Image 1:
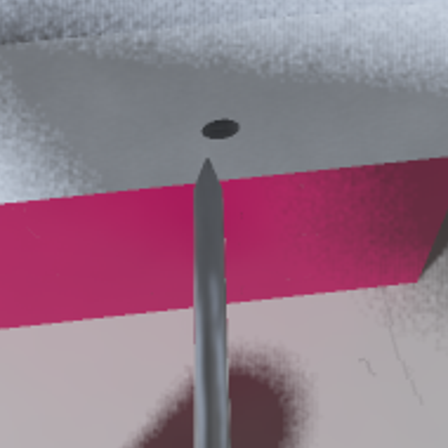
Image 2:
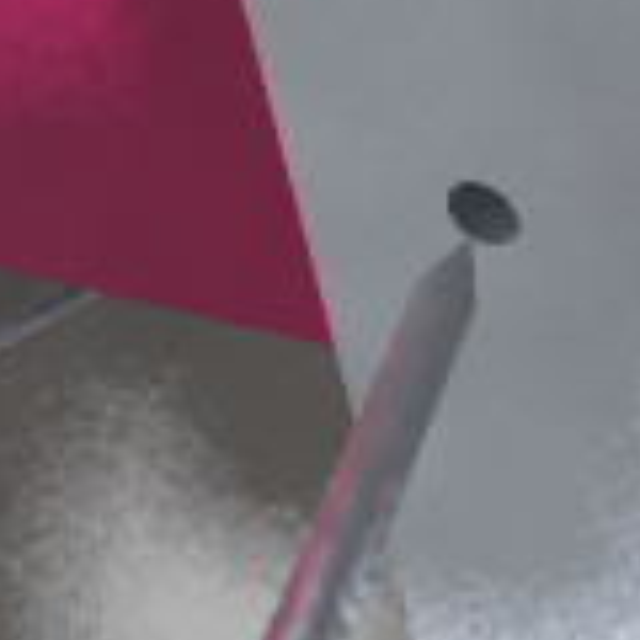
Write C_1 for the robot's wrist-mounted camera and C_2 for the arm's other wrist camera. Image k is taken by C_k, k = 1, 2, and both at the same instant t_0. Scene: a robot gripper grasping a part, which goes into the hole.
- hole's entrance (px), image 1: [220, 129]
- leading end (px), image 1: [207, 159]
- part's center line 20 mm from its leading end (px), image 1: [210, 335]
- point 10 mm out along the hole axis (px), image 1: [234, 224]
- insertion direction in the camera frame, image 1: [-0.12, -0.91, 0.38]
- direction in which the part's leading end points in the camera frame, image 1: [-0.02, -0.78, 0.62]
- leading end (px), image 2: [467, 244]
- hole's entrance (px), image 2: [483, 214]
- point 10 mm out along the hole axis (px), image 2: [374, 355]
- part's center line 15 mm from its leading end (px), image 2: [379, 457]
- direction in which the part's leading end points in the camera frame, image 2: [0.36, -0.55, 0.76]
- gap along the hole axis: 3.9 mm
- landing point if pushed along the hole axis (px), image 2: [509, 189]
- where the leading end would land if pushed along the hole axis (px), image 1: [202, 122]
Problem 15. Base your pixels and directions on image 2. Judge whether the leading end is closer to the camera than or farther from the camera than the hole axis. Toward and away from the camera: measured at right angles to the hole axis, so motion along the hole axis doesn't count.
closer
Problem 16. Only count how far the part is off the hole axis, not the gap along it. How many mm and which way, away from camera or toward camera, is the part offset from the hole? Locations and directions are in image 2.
2.4 mm toward the camera.
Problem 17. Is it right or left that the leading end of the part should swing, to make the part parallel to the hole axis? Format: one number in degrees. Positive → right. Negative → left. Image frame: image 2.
9
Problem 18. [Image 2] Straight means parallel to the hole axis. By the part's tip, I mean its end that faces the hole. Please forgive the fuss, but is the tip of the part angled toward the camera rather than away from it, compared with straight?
No
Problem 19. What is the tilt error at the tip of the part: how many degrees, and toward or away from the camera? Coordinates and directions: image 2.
14° away from the camera
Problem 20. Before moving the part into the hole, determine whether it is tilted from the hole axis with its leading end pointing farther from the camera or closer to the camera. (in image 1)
farther
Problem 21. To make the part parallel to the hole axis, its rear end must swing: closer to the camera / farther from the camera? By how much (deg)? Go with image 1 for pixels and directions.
16° farther
